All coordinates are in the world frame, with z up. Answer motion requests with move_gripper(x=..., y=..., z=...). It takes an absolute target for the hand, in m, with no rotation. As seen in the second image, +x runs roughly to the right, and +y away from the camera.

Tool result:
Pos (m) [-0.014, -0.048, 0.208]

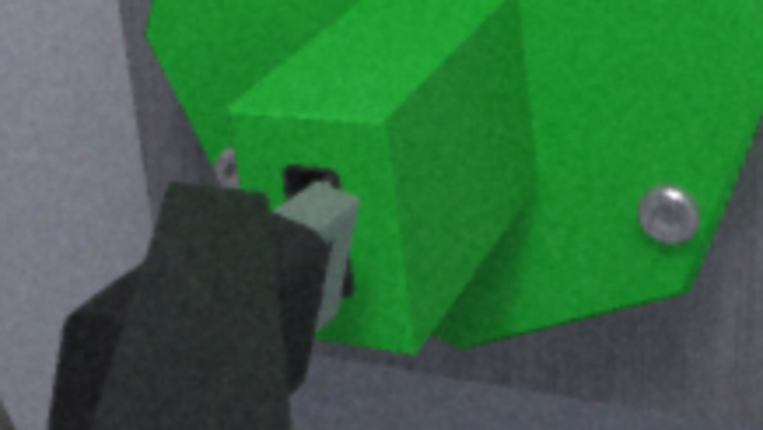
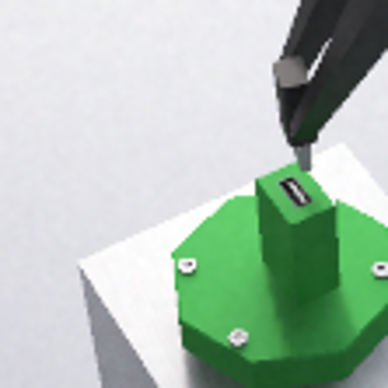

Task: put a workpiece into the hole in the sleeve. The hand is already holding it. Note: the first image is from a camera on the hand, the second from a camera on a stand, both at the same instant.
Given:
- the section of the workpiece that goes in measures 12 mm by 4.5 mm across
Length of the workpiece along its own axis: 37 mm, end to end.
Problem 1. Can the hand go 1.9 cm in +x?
move_gripper(x=0.005, y=-0.048, z=0.208)
